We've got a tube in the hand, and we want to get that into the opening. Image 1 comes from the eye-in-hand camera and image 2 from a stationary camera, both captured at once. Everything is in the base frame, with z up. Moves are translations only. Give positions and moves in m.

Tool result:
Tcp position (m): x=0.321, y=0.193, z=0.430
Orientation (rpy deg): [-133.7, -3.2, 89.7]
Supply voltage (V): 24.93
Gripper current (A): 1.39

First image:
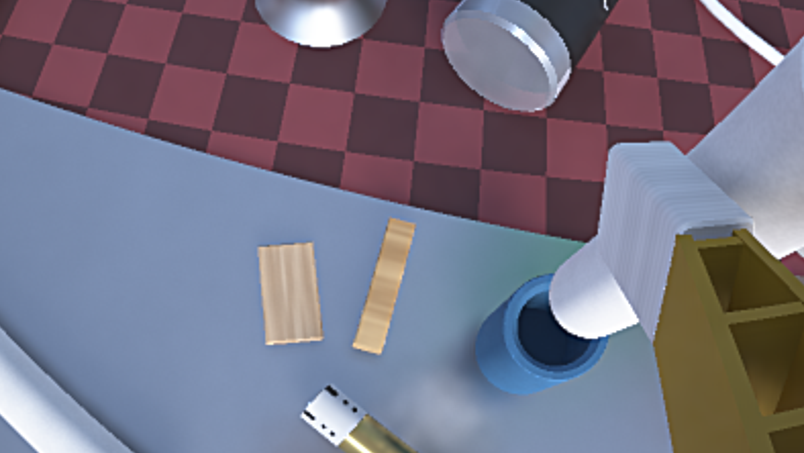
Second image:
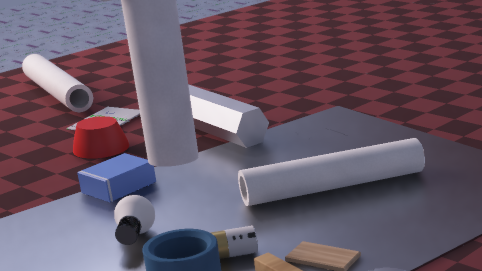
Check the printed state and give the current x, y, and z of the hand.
x=0.321, y=0.193, z=0.430
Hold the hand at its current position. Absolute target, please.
x=0.321, y=0.193, z=0.430
